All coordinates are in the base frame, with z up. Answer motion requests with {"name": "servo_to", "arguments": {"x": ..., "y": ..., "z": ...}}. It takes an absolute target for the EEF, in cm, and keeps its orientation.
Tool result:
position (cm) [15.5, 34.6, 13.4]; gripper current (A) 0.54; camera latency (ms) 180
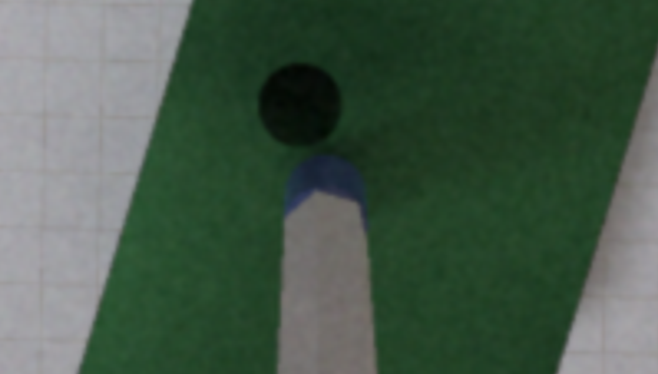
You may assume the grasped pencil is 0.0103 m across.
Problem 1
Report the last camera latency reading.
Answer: 180 ms
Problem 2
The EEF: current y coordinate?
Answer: 34.6 cm
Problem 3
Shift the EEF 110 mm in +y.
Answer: {"name": "servo_to", "arguments": {"x": 15.5, "y": 45.6, "z": 13.4}}
